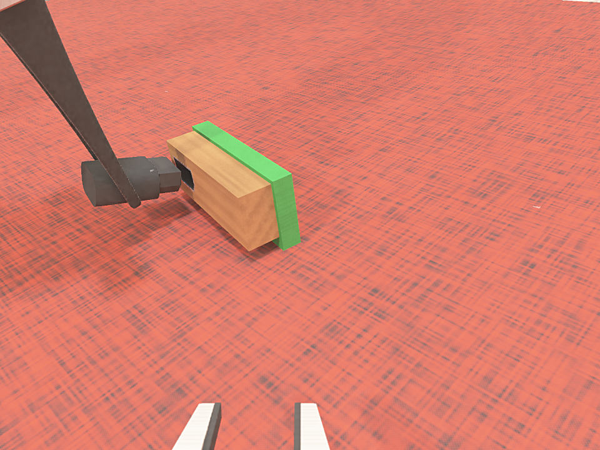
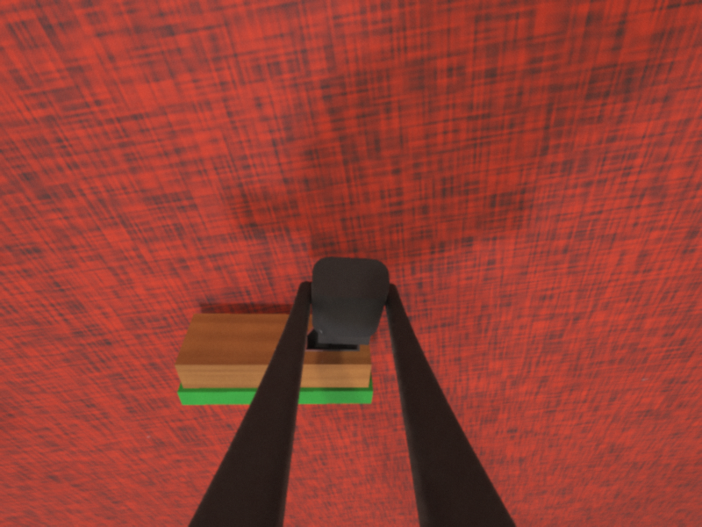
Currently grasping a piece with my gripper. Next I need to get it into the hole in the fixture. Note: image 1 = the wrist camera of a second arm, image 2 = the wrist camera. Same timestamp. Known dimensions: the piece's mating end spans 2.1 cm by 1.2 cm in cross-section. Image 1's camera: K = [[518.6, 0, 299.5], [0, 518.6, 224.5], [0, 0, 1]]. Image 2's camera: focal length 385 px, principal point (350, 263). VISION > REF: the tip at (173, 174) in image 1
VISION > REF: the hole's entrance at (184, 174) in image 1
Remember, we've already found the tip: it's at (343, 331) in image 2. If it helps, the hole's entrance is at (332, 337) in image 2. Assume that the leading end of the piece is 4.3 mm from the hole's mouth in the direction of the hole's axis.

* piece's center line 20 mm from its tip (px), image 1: (134, 179)
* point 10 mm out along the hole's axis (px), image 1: (166, 181)
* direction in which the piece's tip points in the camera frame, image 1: [0.83, -0.16, 0.54]
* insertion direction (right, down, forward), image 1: [0.82, -0.39, 0.41]
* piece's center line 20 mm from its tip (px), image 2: (346, 308)
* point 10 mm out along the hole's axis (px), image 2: (332, 321)
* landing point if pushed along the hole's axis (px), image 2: (343, 337)
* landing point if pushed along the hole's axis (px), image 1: (181, 171)
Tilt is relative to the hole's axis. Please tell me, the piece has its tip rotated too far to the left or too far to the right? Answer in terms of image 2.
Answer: Too far to the left.
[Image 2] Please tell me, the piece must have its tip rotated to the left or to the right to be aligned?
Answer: To the right.
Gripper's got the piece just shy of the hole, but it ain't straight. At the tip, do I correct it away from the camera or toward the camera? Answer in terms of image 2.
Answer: Toward
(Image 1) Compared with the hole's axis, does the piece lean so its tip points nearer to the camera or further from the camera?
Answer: further
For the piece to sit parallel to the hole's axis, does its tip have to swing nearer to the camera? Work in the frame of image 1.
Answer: yes
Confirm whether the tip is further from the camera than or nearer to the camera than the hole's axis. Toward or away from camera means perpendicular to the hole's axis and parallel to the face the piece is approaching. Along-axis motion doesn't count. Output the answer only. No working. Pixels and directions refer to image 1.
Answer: further
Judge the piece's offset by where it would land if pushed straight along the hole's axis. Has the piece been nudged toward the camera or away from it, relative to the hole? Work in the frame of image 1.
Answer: Away from it
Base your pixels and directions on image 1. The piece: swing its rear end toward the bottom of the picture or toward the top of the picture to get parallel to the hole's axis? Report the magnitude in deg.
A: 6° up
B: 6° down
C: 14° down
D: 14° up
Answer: C
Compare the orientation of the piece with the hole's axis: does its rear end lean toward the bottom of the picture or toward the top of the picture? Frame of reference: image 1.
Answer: up
